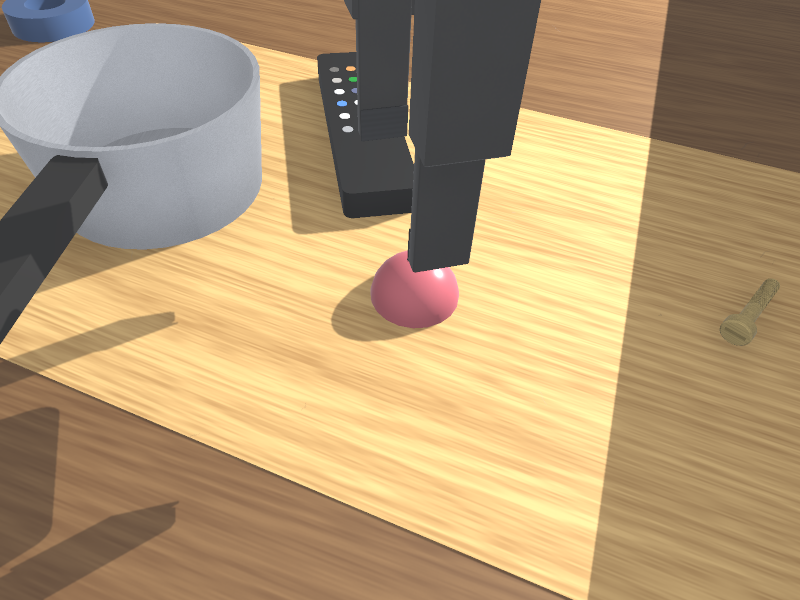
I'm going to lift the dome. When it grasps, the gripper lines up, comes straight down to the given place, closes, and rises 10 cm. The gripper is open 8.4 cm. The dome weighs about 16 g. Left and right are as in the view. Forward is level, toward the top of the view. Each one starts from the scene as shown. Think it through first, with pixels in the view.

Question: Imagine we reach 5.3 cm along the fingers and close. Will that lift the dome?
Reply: Open fingertips: (383, 222) and (426, 339)
Their height above the table: 1.5 cm
Way in: clear.
The fingers overlap it by 0.8 cm from their tips.
They meet a corner or a slope.
That's too steep for friction to hold.
Answer: No.

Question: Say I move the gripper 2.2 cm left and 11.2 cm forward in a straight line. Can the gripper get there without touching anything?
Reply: Path of the gripper's tip: (407, 191) to (366, 67)
Height above the table: 6.8 cm to 6.8 cm
Nothing is in the way.
Answer: Yes.

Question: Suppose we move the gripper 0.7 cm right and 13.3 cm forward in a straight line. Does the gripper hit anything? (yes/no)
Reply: Path of the gripper's tip: (407, 191) to (417, 51)
Height above the table: 6.8 cm to 6.8 cm
Nothing is in the way.
Answer: no
